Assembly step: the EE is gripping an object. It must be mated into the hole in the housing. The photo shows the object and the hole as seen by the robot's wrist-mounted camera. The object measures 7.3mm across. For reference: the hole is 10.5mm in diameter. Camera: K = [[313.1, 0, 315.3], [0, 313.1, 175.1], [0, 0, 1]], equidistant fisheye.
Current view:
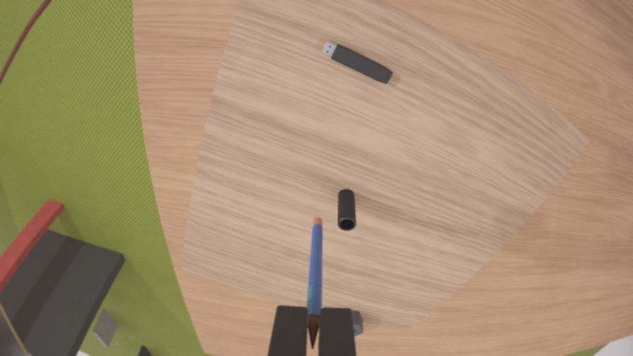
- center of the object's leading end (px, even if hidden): (317, 221)
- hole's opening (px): (347, 224)
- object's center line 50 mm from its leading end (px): (316, 258)
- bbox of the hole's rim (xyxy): [339, 219, 354, 229]
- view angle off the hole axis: 43 degrees
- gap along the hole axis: 2.4 mm
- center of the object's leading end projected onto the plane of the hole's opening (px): (317, 218)
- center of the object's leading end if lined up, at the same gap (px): (347, 226)
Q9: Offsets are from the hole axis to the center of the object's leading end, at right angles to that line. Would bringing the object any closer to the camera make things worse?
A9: Yes
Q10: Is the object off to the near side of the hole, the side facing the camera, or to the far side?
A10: near
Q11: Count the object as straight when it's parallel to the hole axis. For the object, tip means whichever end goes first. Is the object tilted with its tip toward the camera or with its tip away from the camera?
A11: It's tilted 17° with its tip away from the camera.
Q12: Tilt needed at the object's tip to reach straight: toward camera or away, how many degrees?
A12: Toward, 17°
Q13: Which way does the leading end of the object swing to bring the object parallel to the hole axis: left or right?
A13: right
